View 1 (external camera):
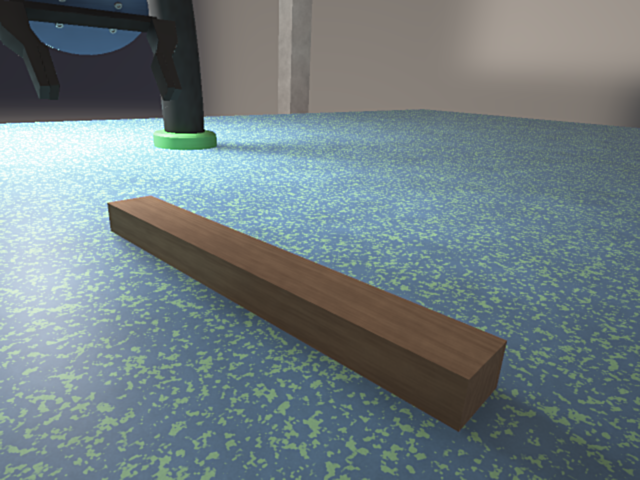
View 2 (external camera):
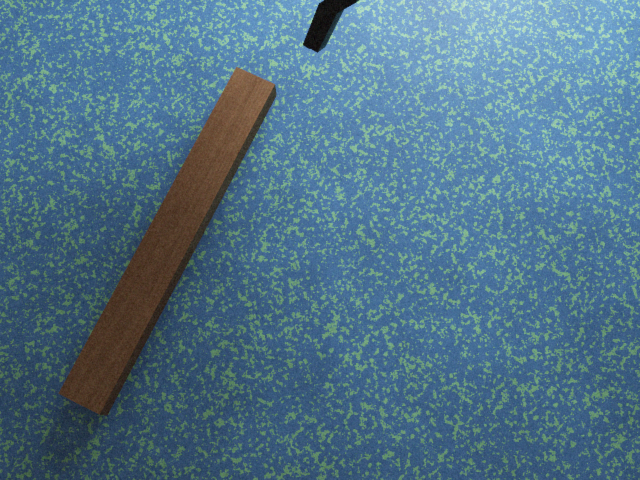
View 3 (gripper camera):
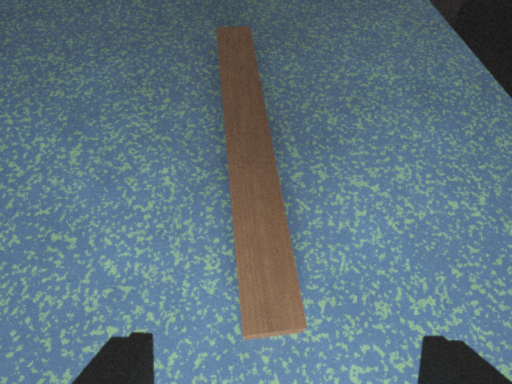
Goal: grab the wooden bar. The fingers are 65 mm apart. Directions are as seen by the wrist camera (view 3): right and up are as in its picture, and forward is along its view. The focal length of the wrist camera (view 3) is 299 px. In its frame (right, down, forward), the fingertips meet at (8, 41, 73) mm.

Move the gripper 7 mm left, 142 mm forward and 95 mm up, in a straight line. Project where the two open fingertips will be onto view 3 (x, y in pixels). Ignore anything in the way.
(211, 116) and (301, 118)

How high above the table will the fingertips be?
14 mm

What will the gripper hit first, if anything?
Nothing
